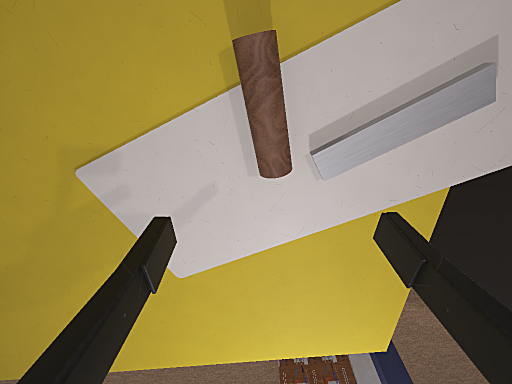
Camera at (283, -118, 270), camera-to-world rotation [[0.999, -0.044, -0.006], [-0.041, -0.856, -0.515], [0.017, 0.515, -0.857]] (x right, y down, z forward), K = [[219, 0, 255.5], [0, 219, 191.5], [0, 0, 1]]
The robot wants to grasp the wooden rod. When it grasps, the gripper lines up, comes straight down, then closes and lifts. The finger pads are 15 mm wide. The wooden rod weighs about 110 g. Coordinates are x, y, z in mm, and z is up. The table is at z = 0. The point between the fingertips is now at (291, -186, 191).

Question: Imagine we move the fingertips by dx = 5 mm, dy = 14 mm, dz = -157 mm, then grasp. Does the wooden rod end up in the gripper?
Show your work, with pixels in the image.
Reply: Open fingertips: (221, 119) and (311, 118)
Their height above the table: 34 mm
Way in: clear.
The fingers overlap it by 8 mm from their tips.
They meet a corner or a slope.
That's too steep for friction to hold.
Answer: No.
